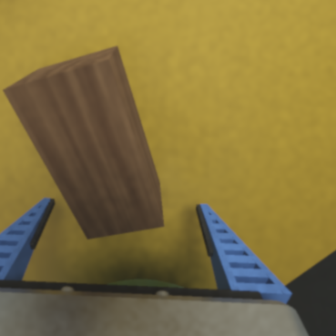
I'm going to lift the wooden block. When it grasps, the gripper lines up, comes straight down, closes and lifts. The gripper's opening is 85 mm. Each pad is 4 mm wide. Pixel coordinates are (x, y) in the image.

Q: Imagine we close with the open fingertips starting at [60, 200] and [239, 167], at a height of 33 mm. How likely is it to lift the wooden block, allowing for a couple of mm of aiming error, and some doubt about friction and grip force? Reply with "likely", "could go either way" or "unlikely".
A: could go either way
